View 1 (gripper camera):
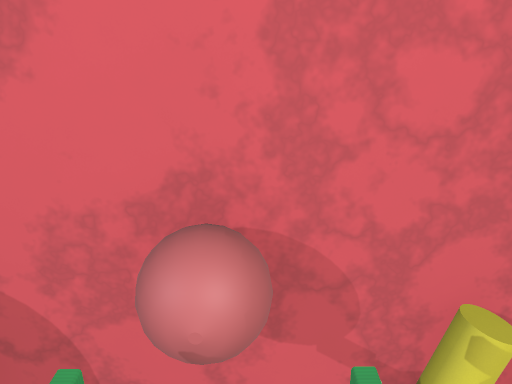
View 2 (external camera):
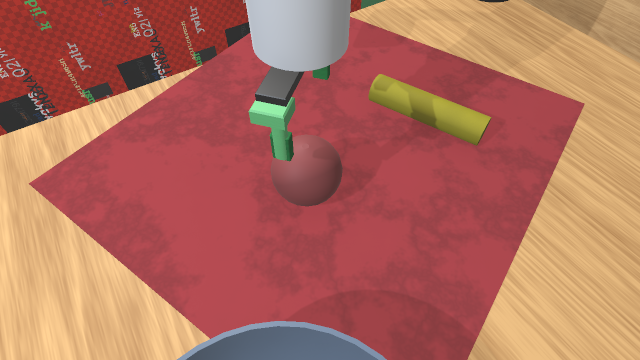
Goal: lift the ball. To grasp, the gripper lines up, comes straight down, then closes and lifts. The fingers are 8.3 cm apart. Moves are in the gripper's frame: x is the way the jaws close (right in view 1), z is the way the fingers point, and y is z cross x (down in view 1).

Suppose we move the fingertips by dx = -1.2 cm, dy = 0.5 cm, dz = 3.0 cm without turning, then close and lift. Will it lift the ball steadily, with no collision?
No.

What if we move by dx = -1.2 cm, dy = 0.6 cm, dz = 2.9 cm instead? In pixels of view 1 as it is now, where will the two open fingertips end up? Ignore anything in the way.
[87, 335] and [301, 333]

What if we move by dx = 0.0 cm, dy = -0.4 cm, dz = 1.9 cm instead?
[105, 333] and [338, 331]

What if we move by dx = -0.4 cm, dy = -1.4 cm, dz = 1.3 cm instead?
[84, 320] and [332, 317]
